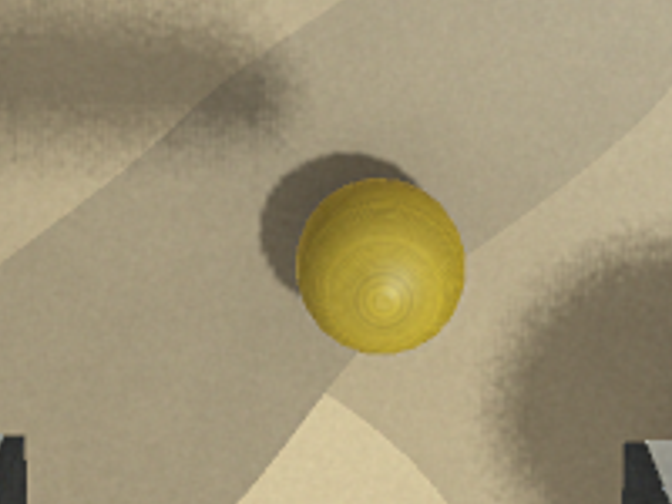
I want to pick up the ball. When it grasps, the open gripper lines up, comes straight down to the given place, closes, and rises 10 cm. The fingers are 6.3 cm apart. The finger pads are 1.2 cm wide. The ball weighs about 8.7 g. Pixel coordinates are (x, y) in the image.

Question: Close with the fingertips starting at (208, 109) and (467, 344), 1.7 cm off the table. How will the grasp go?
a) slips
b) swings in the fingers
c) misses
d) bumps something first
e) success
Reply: e
